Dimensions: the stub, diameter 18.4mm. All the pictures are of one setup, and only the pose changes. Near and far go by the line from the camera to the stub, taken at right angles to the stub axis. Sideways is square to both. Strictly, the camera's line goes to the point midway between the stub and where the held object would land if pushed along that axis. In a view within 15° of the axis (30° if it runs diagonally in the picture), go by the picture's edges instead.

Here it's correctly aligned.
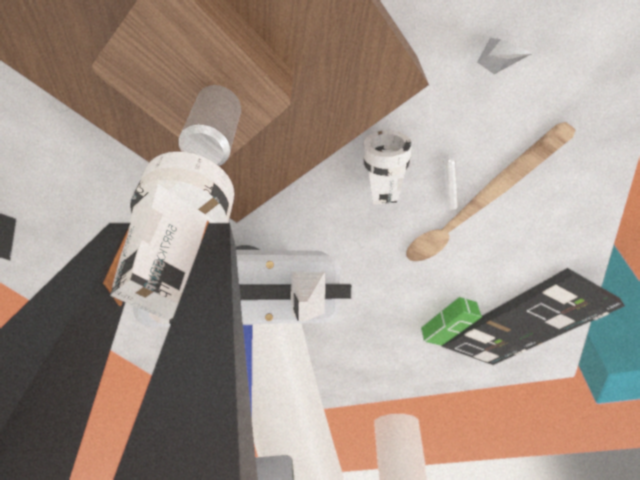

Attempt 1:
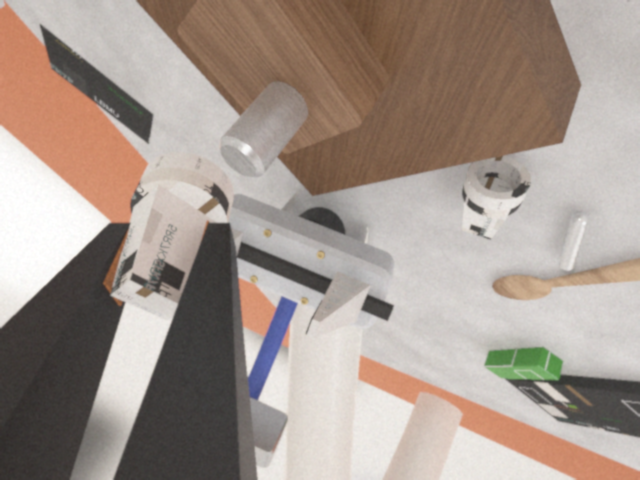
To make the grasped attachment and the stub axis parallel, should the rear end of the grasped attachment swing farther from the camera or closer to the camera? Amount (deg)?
farther, 28°
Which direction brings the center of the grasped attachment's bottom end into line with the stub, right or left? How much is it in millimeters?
right, 6.2 mm
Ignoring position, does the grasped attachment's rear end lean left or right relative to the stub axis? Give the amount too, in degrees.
right, 14°
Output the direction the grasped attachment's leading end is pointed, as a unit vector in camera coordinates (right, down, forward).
[0.00, -0.74, 0.68]

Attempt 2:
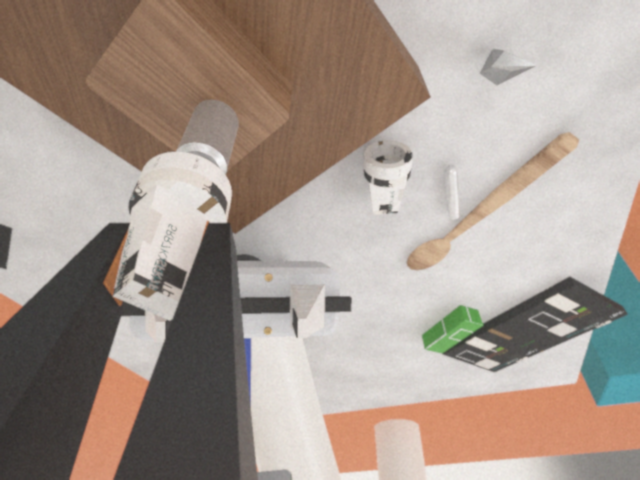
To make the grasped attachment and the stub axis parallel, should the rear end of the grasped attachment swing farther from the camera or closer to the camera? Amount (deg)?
farther, 1°
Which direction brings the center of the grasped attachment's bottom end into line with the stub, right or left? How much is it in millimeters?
right, 1.5 mm
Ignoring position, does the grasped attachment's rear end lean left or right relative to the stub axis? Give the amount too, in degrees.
right, 2°
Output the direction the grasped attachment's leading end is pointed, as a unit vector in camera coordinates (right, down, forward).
[-0.03, -0.73, 0.68]

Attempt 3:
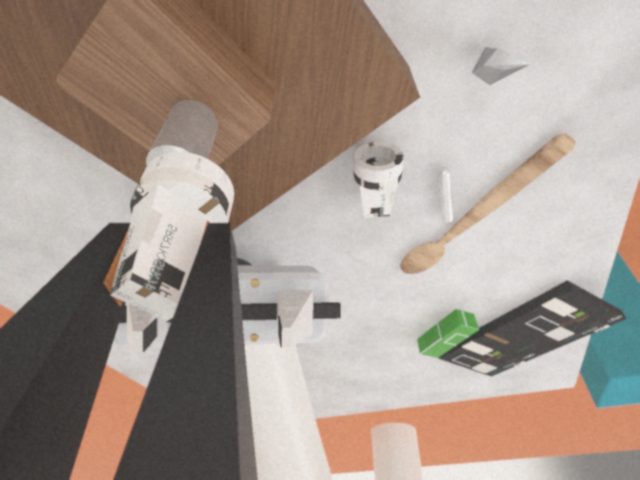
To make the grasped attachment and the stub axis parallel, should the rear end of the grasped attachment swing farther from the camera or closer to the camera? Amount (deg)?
0°
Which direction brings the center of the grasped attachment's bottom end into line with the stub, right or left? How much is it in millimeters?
left, 6.7 mm
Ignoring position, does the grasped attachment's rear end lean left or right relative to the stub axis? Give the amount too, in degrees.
0°
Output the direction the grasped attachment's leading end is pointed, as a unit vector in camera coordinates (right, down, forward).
[0.00, -0.74, 0.68]

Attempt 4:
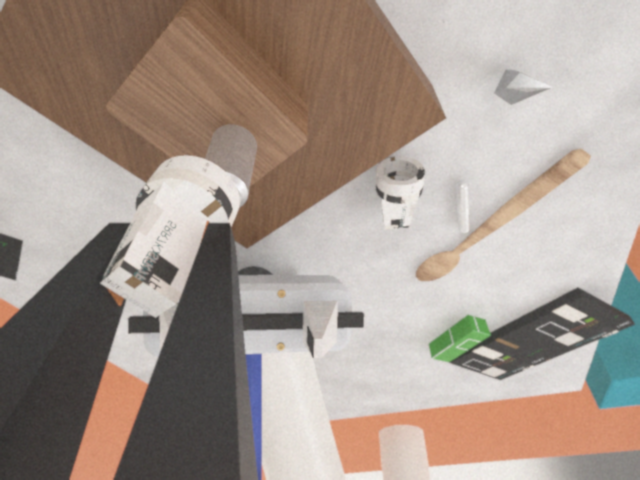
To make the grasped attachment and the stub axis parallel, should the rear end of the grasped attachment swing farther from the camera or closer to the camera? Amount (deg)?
farther, 5°
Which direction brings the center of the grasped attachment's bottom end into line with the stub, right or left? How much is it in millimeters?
right, 7.6 mm
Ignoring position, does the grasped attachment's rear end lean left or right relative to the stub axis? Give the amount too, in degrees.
left, 7°
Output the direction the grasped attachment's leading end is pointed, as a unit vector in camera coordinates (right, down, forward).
[0.08, -0.64, 0.76]

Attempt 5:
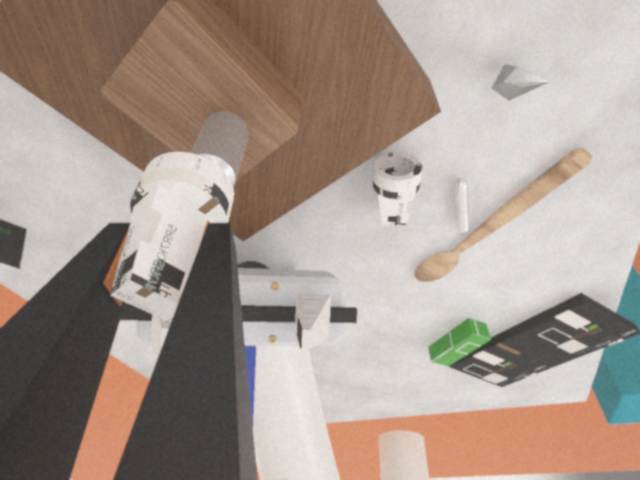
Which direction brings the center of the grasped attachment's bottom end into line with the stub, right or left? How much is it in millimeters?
right, 4.4 mm
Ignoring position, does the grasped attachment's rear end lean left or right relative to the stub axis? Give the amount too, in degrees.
right, 2°
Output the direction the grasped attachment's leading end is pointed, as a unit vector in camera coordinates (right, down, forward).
[0.00, -0.74, 0.68]

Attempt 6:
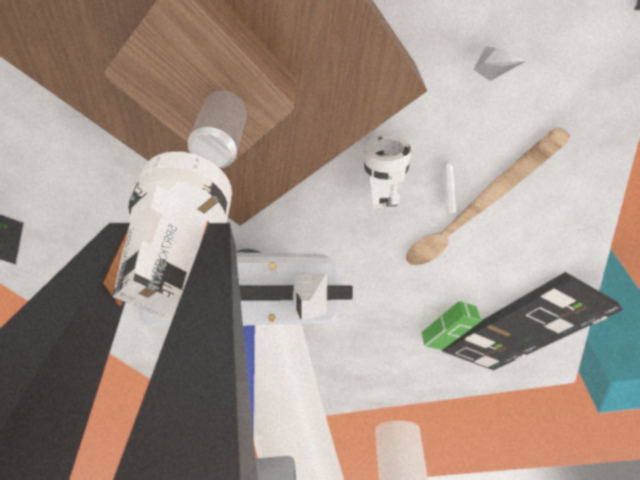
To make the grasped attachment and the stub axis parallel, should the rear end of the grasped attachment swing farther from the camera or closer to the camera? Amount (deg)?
0°
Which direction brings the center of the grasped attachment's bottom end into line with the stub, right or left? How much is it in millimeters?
right, 3.3 mm
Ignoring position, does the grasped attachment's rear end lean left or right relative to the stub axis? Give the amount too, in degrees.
right, 2°
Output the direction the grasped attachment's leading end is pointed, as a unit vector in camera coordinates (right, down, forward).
[-0.03, -0.74, 0.67]

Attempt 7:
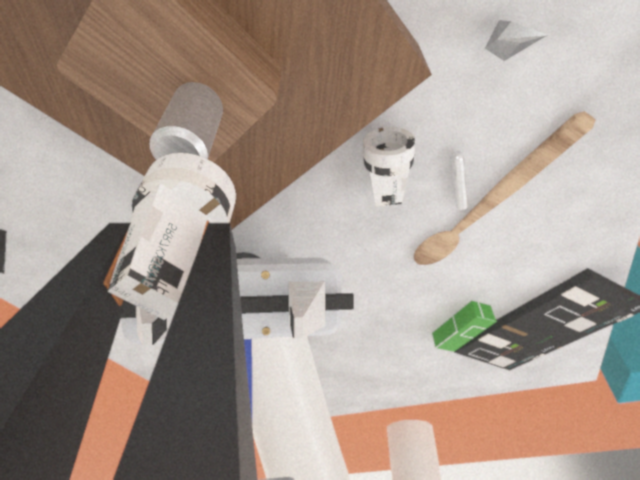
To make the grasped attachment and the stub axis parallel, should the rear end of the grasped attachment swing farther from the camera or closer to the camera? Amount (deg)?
farther, 2°
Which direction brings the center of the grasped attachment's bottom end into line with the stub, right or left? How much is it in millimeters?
left, 8.1 mm
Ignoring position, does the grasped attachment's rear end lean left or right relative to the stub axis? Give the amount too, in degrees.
left, 2°
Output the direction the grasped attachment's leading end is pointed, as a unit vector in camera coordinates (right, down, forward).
[0.02, -0.70, 0.71]
